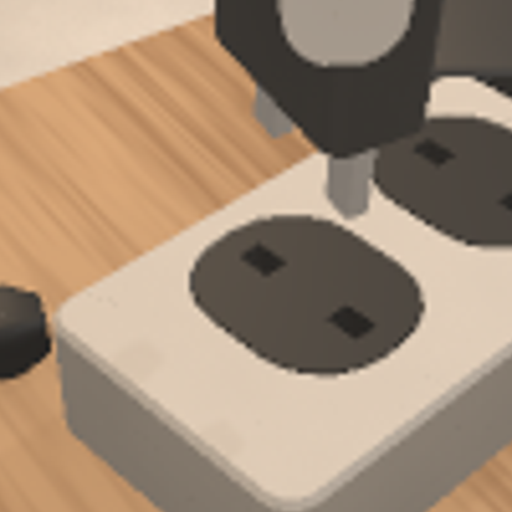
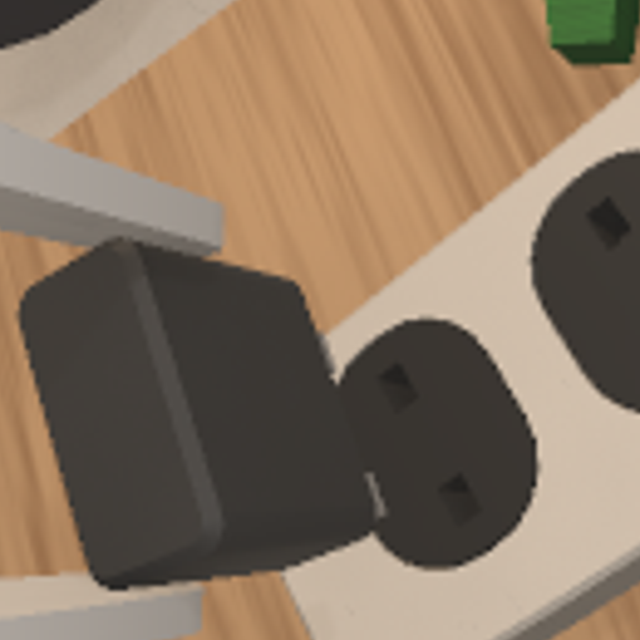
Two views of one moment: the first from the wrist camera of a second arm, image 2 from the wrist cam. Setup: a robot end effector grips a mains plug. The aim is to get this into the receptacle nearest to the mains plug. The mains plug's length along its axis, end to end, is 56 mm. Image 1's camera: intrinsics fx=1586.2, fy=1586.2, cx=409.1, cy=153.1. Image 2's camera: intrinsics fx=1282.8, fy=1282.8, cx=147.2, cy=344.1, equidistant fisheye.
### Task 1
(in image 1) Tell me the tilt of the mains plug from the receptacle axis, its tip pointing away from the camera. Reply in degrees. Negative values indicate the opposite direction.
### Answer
3.1
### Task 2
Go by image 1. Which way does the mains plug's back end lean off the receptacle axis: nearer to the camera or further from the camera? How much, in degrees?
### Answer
3.1° nearer
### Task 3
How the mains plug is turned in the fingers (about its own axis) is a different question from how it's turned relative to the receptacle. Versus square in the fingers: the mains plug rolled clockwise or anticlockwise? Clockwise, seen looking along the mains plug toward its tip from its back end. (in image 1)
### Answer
anticlockwise
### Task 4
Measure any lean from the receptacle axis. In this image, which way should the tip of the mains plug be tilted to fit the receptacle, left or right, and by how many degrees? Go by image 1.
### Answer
Right, 4.0 degrees
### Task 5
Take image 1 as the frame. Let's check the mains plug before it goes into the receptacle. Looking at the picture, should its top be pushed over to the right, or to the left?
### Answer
Left
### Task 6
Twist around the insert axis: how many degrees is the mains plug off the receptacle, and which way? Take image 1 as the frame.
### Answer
11.7°, clockwise
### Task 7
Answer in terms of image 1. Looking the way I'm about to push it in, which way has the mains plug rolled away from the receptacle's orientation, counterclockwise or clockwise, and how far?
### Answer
Clockwise, 11.7°.
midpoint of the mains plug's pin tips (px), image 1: (308, 165)
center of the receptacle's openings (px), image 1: (306, 290)
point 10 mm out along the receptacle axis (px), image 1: (306, 246)
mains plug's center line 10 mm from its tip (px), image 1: (313, 118)
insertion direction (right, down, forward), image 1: [-0.04, 0.79, 0.61]
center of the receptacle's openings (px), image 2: (428, 443)
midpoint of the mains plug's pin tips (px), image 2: (344, 427)
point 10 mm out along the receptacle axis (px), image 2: (399, 437)
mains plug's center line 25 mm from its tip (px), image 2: (255, 422)
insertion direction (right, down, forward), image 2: [0.63, 0.15, 0.76]
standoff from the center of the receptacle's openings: 27.4 mm
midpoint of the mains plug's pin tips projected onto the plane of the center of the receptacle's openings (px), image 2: (430, 442)
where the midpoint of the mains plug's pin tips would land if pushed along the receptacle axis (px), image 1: (308, 289)
